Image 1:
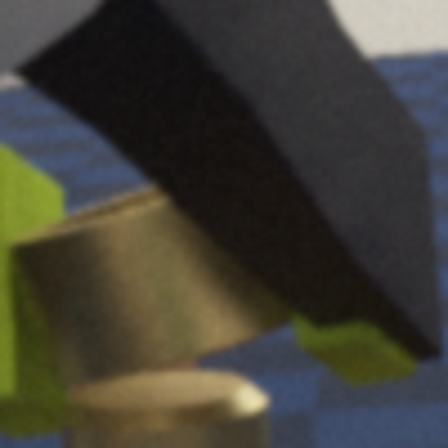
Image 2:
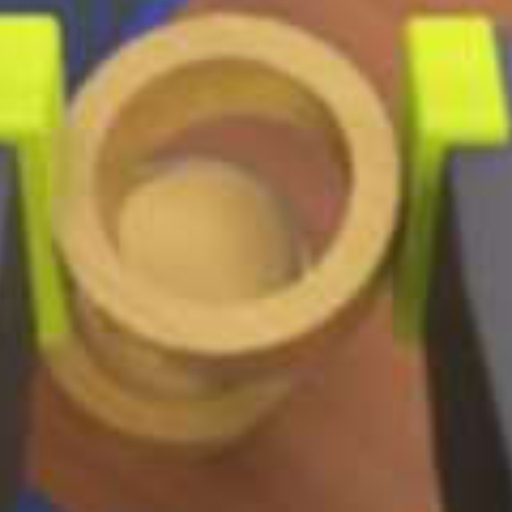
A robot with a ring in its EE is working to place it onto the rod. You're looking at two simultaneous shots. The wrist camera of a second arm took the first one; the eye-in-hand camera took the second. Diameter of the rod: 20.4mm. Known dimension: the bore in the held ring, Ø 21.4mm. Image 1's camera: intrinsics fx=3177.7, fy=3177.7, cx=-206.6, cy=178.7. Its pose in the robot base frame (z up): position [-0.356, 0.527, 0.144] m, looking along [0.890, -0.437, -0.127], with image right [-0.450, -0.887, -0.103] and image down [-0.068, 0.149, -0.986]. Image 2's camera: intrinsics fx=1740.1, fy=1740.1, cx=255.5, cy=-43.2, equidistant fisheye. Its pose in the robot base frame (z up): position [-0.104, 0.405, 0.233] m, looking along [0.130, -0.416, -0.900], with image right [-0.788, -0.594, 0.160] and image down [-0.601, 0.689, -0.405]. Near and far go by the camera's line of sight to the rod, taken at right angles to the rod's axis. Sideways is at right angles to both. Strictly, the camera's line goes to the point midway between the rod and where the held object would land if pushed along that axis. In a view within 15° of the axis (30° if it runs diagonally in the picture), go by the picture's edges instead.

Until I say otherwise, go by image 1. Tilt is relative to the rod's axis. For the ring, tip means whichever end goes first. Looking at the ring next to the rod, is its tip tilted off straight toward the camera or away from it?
Its tip is tilted off toward the camera.
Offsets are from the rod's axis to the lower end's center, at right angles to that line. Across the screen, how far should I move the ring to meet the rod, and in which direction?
3.5 mm to the left
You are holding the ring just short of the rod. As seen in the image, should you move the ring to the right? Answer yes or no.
No
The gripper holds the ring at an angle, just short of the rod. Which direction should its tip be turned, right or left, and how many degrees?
Left, 12.6 degrees
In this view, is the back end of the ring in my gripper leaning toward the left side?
Yes
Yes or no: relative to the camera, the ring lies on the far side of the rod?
Yes
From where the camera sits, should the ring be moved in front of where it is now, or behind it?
in front
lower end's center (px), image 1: [192, 342]
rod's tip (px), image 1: [160, 390]
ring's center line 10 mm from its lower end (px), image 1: [161, 246]
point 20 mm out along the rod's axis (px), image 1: [142, 189]
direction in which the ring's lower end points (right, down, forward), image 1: [0.31, 0.95, 0.02]
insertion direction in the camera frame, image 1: [0.10, 0.99, 0.13]
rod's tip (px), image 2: [197, 259]
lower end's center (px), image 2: [237, 226]
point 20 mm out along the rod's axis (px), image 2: [229, 198]
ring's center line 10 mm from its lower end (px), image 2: [227, 195]
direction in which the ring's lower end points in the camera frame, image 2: [0.07, 0.41, 0.91]
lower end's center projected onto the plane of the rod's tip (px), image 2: [230, 238]
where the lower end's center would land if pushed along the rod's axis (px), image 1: [196, 385]
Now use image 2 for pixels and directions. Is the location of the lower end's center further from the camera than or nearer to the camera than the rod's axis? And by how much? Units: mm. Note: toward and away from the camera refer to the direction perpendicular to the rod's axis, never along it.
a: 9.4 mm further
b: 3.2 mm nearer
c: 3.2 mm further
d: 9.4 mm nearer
c
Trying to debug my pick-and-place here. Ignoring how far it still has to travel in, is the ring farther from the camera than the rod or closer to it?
Farther
